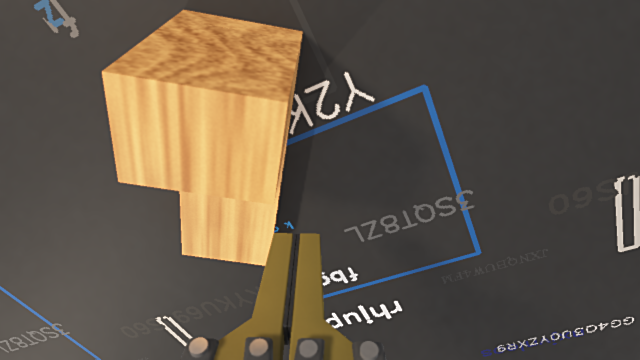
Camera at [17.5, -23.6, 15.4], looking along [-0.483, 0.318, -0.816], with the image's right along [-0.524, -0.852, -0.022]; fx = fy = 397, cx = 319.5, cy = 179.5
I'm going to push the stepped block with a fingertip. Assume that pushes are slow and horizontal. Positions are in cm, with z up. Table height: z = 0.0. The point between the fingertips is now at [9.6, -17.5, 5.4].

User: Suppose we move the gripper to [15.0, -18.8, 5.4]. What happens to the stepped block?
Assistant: It slides, and turns counterclockwise by about 25° (seen from above).

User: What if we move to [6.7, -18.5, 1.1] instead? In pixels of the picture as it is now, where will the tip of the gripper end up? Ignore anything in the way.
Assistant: [354, 211]

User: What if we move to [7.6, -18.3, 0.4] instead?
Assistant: [342, 189]

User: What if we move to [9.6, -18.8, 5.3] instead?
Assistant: [328, 228]

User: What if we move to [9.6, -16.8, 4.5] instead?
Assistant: [281, 234]

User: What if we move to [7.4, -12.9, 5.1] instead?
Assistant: [233, 312]

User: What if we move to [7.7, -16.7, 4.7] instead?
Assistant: [306, 270]

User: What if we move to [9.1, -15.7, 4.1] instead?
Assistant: [266, 245]

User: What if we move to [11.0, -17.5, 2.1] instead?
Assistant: [283, 163]
